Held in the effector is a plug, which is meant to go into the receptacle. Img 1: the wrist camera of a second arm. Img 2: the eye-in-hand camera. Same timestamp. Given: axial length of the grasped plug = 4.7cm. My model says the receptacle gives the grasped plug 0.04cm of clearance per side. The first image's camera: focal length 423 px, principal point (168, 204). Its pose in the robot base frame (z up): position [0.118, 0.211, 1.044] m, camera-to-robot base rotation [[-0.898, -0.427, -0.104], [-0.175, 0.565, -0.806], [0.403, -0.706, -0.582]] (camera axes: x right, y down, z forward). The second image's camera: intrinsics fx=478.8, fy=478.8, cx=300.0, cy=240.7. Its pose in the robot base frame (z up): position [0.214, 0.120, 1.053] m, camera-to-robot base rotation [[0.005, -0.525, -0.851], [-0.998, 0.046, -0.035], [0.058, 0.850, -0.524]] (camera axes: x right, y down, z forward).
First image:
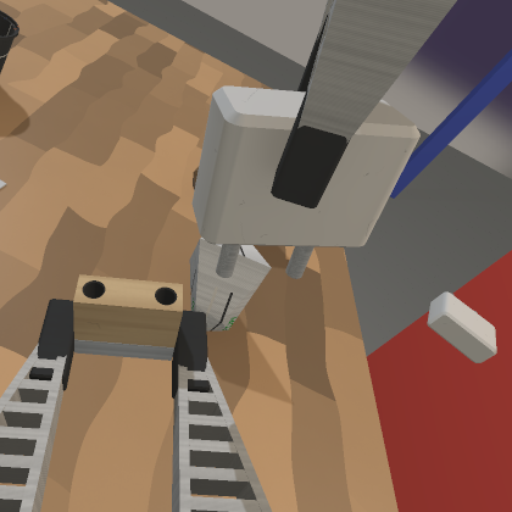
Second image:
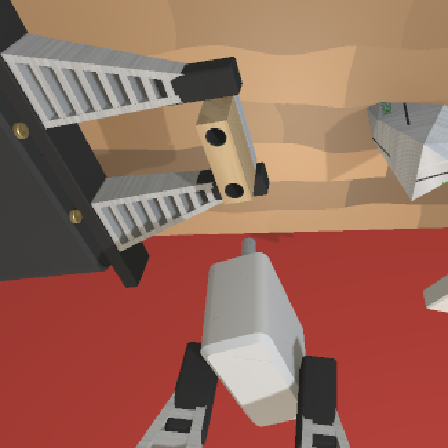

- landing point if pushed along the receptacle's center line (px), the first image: (250, 295)
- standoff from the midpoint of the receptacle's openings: 8.9 mm
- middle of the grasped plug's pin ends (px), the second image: (259, 262)
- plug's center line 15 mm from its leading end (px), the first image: (274, 229)
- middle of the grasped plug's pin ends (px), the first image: (259, 273)
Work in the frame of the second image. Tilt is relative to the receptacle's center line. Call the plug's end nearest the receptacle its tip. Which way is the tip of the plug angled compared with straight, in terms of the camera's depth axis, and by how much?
Away from the camera, 2°
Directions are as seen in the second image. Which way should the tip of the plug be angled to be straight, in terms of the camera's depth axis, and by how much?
Toward the camera, 2°
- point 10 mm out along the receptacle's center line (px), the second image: (221, 184)
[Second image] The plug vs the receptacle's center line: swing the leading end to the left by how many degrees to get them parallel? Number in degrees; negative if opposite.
-4
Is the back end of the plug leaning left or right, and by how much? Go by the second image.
Right, 4°
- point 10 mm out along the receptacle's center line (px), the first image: (132, 267)
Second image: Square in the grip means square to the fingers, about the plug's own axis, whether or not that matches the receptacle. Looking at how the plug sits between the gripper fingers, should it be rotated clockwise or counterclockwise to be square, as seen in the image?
Clockwise
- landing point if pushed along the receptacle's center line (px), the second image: (260, 244)
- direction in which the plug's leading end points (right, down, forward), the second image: [-0.07, -0.65, 0.75]
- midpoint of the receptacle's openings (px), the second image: (225, 165)
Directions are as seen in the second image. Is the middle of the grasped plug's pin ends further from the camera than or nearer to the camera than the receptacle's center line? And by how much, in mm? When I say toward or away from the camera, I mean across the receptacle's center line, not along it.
29.6 mm further
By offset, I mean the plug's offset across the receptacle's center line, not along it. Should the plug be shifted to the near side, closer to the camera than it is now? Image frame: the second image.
Yes
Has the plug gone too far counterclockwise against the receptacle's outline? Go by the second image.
Yes
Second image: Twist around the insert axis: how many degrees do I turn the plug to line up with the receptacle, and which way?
6°, clockwise
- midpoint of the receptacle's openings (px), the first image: (130, 292)
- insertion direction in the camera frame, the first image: [-0.12, 0.77, 0.63]
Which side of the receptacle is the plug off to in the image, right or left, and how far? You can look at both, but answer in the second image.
Right, 14.4 mm
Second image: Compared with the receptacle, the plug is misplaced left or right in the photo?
Right
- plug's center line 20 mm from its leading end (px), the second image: (259, 309)
